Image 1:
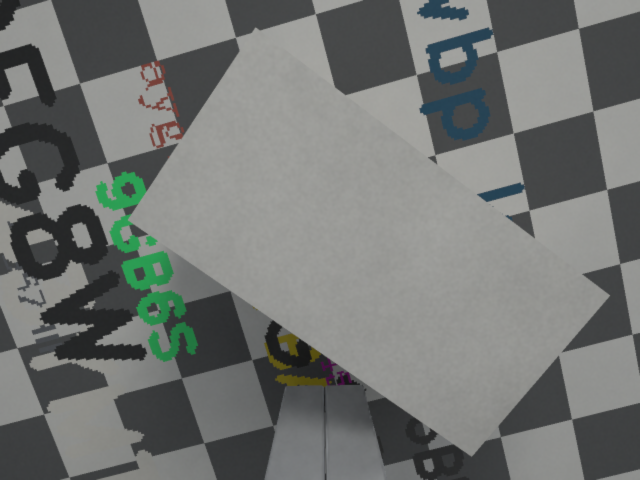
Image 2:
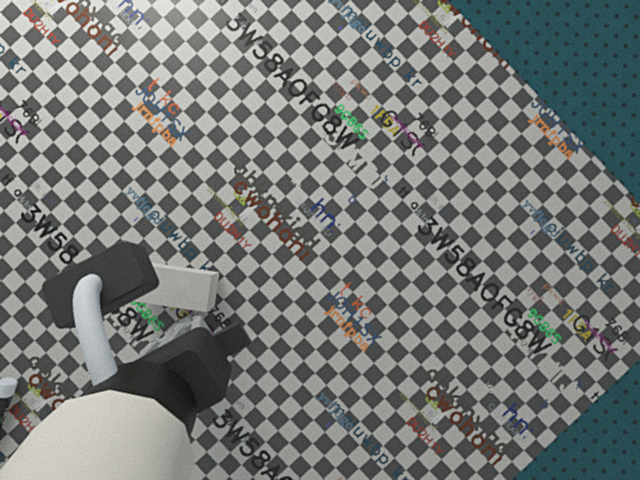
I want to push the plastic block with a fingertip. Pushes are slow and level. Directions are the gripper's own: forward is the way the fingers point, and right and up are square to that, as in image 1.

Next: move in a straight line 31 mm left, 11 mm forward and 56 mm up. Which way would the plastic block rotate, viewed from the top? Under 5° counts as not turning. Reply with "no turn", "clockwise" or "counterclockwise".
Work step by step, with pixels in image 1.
The push goes from (325, 431) to (150, 144).
In image 1, it goes mostly up.
The center of mass is at (364, 242). Projected to the push's height, it's at (362, 238).
The push's line passes left of the center of mass.
Pushing up, left of the center of mass, turns it clockwise.
Answer: clockwise

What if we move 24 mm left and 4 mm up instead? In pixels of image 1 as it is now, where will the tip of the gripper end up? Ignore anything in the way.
(203, 417)
